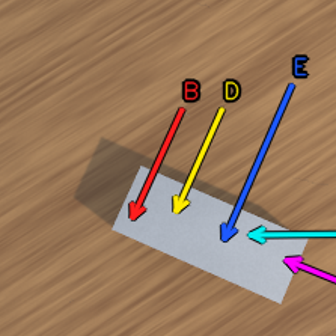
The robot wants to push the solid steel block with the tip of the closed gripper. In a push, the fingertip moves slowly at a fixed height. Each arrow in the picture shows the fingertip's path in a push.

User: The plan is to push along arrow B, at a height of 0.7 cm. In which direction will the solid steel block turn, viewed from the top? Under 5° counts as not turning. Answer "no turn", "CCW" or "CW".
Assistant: CCW
